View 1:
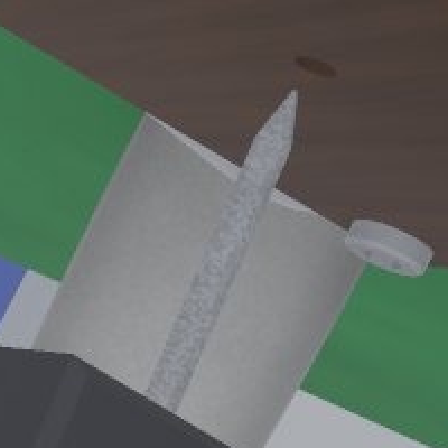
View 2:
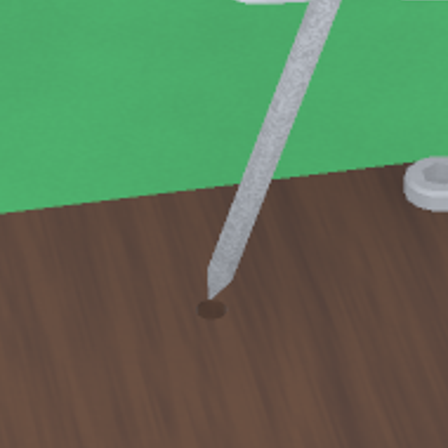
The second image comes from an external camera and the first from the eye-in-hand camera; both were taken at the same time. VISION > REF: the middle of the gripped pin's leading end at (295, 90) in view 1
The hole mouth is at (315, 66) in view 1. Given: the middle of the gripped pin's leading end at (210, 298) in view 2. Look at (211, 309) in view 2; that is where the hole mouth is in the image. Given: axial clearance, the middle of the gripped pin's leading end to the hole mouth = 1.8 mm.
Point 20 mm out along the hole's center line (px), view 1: (171, 344)
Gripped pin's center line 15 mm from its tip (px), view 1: (203, 304)
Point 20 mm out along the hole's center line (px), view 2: (209, 126)
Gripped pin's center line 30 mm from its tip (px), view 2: (297, 74)
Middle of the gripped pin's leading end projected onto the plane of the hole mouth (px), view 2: (210, 313)
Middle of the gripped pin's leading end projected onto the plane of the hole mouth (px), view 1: (308, 66)
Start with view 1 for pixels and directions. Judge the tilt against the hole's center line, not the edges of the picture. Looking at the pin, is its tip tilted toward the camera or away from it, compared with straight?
toward
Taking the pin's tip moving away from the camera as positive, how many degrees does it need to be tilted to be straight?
18.8°
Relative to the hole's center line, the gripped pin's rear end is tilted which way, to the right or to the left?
Right
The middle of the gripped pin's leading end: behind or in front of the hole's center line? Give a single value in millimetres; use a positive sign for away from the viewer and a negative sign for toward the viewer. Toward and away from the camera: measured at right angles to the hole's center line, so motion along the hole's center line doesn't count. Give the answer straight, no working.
0
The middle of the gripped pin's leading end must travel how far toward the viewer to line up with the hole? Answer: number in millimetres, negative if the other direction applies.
0
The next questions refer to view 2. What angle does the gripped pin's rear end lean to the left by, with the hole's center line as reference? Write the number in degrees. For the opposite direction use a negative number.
-14.1
